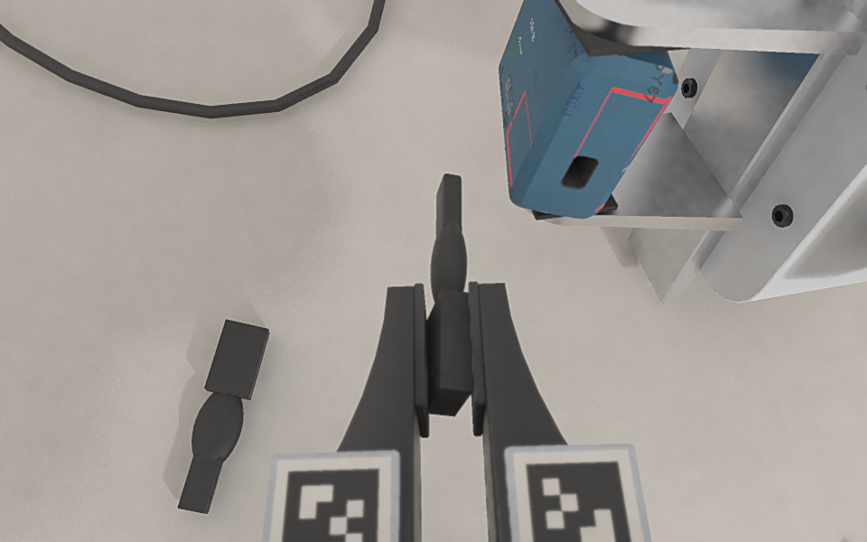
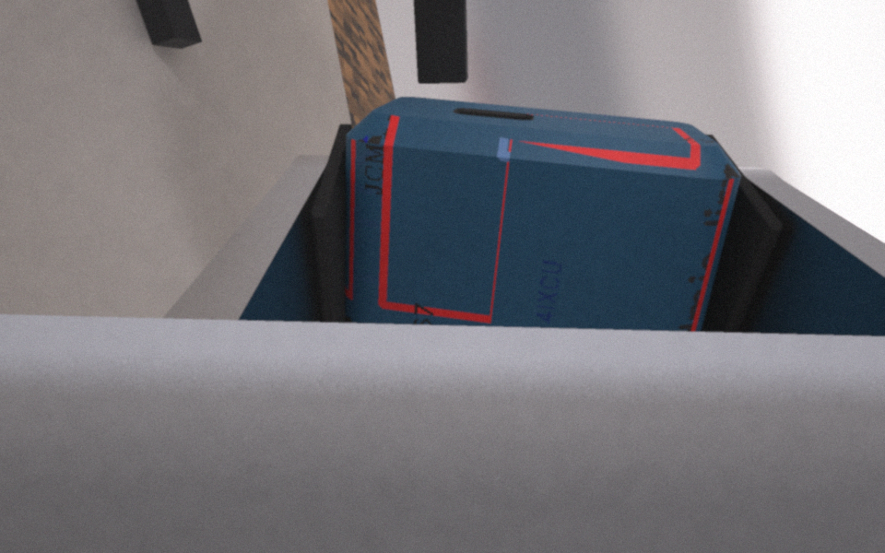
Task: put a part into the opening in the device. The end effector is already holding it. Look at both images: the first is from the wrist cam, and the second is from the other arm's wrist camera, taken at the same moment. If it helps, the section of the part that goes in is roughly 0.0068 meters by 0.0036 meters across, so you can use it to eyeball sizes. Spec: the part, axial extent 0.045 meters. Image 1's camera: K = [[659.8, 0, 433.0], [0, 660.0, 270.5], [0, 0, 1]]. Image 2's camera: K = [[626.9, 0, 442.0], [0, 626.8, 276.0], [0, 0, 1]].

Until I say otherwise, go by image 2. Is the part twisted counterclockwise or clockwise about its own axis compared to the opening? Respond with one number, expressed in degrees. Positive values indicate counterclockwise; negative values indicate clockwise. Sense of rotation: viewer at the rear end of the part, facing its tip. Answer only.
1
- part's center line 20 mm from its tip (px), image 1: (448, 271)
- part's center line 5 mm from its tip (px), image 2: (441, 44)
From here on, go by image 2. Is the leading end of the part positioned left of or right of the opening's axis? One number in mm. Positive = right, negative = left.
-6
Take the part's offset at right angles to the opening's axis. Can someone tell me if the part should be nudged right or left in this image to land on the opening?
It should be nudged right.
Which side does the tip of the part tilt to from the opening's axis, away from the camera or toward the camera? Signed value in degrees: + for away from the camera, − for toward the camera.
1
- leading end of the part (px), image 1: (448, 185)
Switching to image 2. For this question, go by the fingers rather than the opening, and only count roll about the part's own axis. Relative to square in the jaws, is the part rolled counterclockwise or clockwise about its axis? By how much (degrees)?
15° clockwise
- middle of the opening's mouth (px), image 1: (579, 173)
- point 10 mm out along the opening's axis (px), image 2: (504, 9)
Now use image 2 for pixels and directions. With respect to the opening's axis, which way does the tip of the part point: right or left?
right
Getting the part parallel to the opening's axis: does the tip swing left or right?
left
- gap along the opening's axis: 0 mm
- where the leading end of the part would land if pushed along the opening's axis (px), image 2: (442, 85)
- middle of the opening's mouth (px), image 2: (493, 114)
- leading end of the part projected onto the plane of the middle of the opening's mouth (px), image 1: (448, 183)
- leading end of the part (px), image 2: (443, 82)
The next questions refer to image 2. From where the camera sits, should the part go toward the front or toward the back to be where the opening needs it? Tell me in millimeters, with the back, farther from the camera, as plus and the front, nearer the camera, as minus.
-24 mm
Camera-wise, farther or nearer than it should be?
Farther
